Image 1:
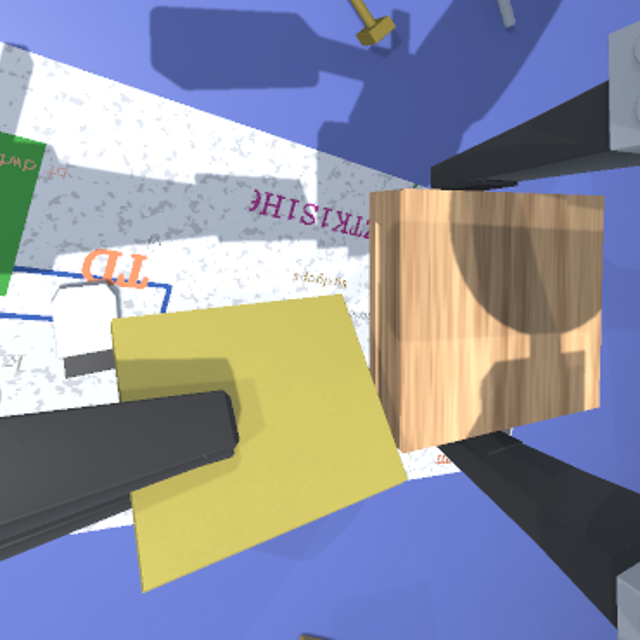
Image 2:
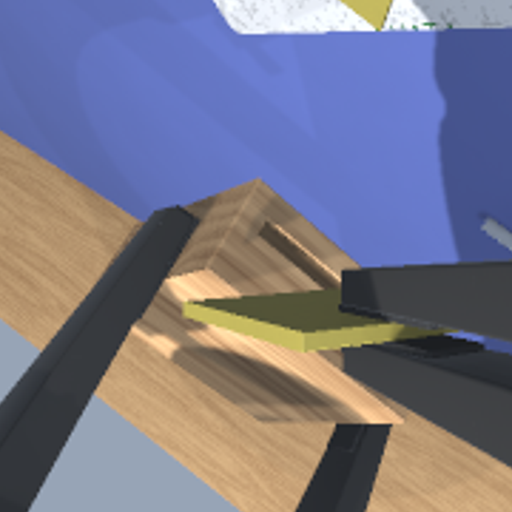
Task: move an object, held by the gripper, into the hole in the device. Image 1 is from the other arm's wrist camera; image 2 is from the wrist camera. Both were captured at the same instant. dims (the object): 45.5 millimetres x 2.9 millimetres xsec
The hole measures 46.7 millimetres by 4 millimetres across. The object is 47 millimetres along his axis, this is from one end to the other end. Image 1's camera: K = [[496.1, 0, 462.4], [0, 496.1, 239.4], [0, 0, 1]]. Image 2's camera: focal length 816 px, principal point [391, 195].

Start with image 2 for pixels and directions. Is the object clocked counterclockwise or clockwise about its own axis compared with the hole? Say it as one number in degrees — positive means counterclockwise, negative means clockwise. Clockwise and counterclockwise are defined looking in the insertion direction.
39

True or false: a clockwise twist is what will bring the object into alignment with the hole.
True

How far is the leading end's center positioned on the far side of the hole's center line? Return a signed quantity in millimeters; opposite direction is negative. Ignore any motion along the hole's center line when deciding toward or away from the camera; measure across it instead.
-17.4

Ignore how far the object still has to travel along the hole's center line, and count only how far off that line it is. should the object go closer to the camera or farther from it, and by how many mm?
farther from the camera, 17.4 mm

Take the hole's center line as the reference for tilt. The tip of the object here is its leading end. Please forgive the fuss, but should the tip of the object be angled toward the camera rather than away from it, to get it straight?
Yes

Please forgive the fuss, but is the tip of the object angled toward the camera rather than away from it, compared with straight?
No

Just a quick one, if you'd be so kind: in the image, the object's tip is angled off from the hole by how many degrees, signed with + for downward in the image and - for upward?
-10°
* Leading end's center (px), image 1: [370, 381]
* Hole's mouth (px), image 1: [378, 315]
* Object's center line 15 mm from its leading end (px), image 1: [308, 396]
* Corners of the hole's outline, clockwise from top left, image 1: [376, 224], [381, 224], [381, 406], [376, 401]
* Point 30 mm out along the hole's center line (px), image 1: [252, 326]
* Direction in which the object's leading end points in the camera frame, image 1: [0.75, -0.03, 0.66]
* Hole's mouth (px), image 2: [338, 289]
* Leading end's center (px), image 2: [291, 299]
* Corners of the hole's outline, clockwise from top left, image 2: [268, 219], [409, 338], [403, 353], [259, 233]
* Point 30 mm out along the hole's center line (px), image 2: [432, 272]
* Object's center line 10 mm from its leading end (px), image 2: [315, 303]
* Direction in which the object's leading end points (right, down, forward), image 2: [-0.56, 0.01, 0.83]
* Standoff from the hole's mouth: 6.1 mm
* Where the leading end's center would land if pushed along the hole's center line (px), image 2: [275, 302]
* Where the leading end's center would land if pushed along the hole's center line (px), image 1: [395, 377]
